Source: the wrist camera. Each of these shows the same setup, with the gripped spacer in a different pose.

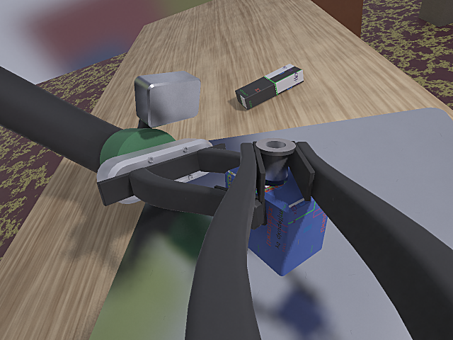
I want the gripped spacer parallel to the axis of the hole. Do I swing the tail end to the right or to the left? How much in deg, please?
0 deg
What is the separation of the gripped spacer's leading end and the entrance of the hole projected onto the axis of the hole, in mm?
1.6 mm

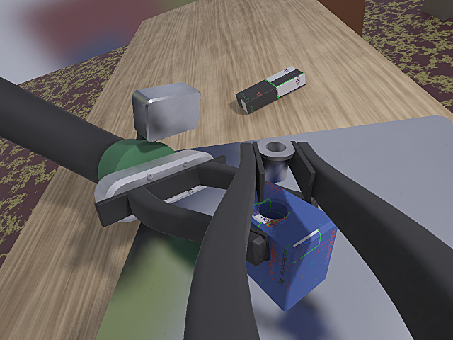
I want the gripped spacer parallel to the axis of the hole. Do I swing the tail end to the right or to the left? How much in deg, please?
Left, 1 deg
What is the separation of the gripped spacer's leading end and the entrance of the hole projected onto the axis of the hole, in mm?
12.1 mm

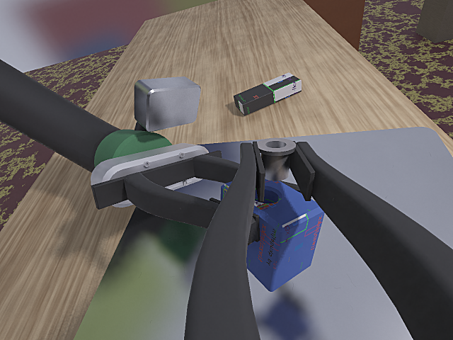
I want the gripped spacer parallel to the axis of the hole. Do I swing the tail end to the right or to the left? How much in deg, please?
Right, 6 deg
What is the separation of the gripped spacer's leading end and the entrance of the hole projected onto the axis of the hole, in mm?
11.0 mm

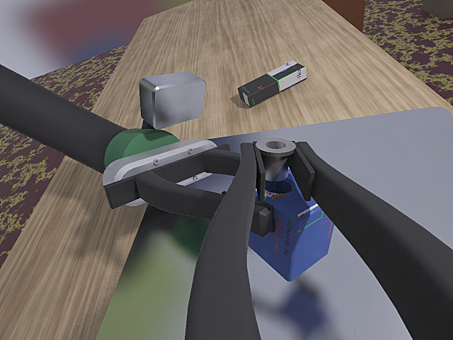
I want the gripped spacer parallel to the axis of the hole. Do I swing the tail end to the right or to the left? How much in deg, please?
0 deg
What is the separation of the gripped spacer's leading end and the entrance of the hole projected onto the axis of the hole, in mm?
5.2 mm

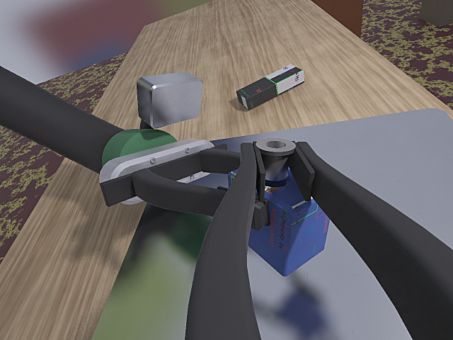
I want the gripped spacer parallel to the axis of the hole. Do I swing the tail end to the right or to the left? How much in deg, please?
0 deg
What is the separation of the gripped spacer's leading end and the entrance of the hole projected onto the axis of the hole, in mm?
2.5 mm

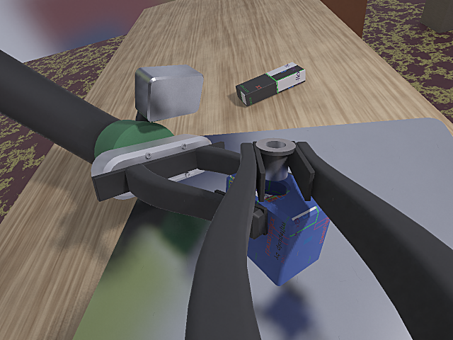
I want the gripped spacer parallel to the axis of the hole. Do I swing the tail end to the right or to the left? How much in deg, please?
Right, 4 deg
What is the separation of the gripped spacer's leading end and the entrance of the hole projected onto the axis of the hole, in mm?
4.2 mm

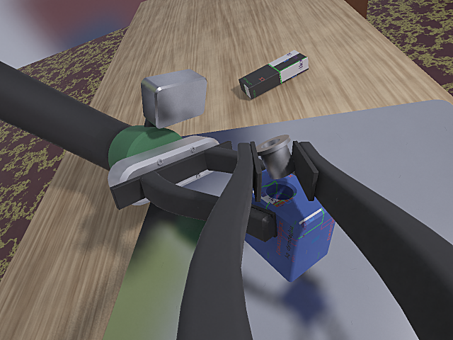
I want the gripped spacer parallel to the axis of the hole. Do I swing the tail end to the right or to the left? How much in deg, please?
Right, 26 deg
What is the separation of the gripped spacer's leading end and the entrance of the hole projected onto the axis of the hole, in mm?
12.4 mm

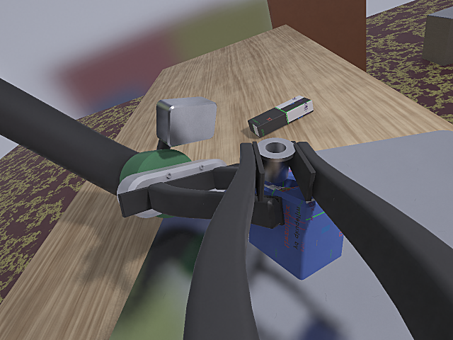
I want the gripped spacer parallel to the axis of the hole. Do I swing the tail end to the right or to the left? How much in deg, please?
Left, 2 deg
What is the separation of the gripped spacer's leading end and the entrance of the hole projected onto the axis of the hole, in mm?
4.5 mm
